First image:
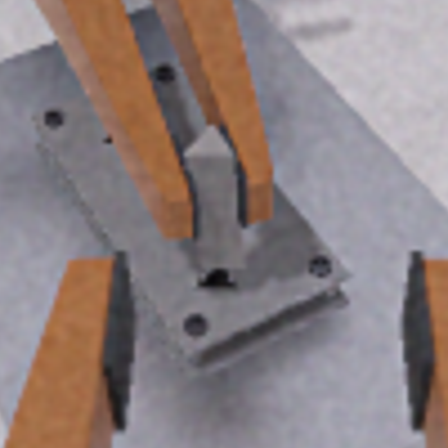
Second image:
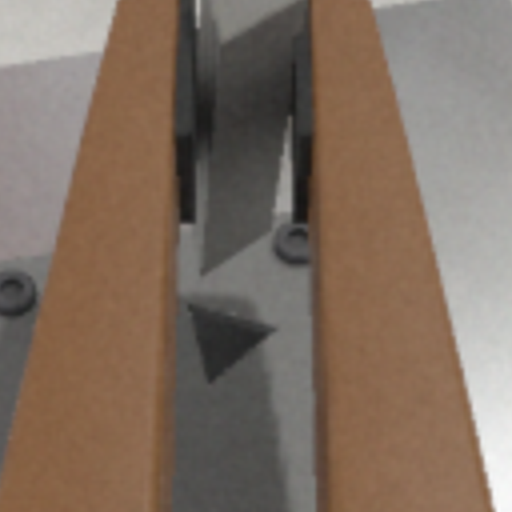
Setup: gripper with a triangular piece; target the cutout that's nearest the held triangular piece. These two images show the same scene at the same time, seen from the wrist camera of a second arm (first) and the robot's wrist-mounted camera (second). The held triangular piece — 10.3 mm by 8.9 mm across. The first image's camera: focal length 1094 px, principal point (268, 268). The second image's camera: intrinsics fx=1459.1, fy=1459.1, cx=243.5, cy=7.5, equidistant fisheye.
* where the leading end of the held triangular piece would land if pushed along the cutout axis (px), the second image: (216, 298)
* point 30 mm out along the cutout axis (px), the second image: (232, 192)
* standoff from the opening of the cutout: 13 mm

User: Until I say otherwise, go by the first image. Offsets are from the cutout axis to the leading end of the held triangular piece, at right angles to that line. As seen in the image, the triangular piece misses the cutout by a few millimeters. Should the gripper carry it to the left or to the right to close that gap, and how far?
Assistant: To the left, 2 mm
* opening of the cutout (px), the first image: (216, 277)
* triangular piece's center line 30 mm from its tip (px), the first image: (214, 173)
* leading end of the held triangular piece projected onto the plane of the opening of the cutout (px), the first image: (226, 293)

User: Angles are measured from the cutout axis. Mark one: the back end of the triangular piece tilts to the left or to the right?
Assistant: left
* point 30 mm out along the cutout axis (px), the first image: (210, 195)
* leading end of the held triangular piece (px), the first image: (224, 259)

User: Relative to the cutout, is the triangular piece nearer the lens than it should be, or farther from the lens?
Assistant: Nearer

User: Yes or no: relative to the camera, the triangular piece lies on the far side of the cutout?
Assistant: No
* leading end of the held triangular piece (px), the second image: (219, 238)
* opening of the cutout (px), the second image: (225, 337)

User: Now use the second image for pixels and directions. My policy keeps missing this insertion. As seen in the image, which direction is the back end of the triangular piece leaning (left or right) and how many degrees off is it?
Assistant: Right, 2.0 degrees

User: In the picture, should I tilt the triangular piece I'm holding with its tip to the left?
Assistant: No
